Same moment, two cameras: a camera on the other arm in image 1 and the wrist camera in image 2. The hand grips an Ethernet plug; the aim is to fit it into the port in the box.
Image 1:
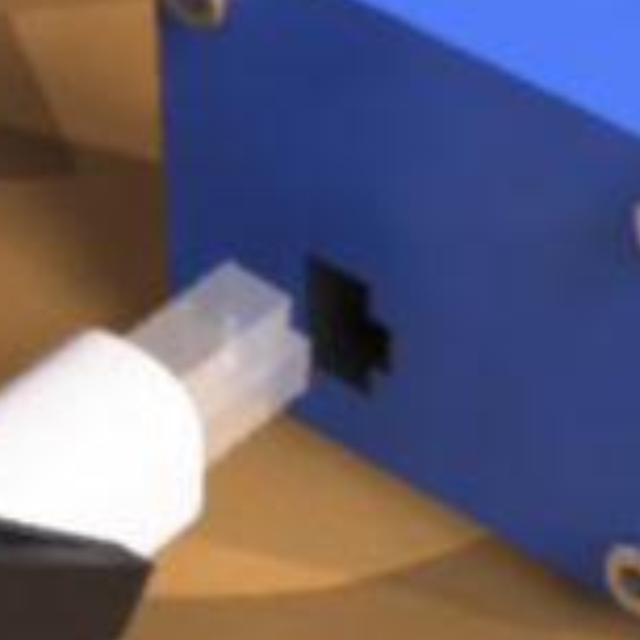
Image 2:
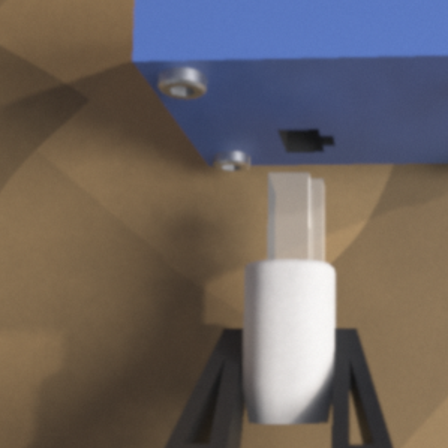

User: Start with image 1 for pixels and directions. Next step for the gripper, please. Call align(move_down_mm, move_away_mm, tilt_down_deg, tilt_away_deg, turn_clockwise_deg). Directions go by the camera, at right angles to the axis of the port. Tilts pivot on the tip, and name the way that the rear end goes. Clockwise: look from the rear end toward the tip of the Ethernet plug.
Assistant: align(3.5, 2.4, 0, 0, -3)
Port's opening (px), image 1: x=337, y=324
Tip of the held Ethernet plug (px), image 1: x=259, y=331
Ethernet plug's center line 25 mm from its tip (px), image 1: x=49, y=491
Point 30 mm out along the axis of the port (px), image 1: x=94, y=512
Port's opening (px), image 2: x=301, y=141
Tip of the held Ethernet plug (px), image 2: x=291, y=181
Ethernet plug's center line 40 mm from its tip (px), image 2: x=289, y=418
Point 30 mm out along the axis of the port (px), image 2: x=300, y=310
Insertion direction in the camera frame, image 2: [0.00, -0.99, 0.12]
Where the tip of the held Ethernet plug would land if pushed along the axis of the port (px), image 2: x=291, y=133
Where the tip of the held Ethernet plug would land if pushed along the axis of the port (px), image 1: x=326, y=281
